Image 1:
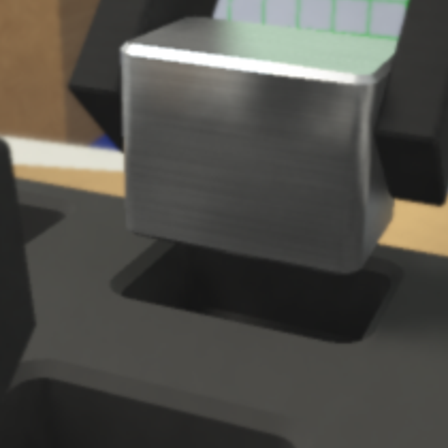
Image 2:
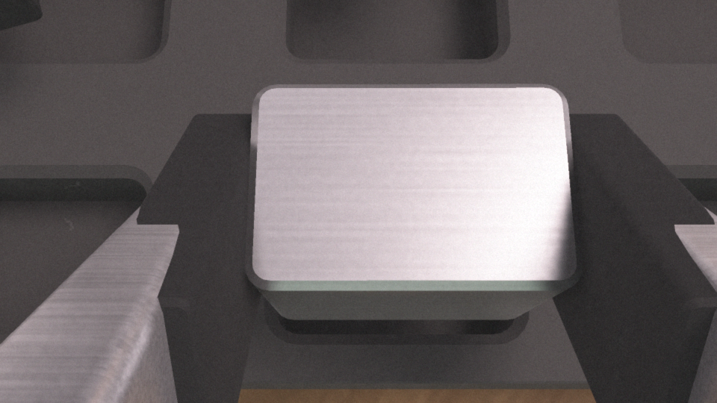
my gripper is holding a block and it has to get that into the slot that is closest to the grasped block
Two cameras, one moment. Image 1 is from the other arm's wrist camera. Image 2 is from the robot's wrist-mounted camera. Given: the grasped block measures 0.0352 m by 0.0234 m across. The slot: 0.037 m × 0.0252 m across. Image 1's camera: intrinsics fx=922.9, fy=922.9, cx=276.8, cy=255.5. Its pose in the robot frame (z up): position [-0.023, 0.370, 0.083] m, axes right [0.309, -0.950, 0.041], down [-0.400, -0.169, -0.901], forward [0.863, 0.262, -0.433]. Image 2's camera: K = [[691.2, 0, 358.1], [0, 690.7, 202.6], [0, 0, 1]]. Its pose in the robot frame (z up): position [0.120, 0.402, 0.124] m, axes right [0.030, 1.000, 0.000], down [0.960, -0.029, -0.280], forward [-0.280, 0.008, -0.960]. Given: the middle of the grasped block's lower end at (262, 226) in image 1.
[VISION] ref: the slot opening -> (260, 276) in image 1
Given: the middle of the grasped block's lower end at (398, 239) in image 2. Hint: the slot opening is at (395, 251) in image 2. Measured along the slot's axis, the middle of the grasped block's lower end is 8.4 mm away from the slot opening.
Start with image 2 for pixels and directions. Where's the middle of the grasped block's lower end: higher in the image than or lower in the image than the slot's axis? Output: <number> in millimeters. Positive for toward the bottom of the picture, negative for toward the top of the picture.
0
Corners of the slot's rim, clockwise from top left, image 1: (112, 288), (184, 225), (397, 265), (355, 341)
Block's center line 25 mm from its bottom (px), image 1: (269, 59)
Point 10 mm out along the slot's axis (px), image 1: (262, 216)
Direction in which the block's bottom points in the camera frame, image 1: [-0.04, 0.90, 0.43]
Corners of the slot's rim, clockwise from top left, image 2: (279, 175), (509, 175), (519, 333), (274, 333)
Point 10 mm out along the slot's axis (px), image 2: (399, 236)
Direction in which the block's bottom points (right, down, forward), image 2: [0.00, 0.28, 0.96]
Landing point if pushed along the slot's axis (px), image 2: (395, 251)
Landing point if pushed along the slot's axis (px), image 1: (260, 276)
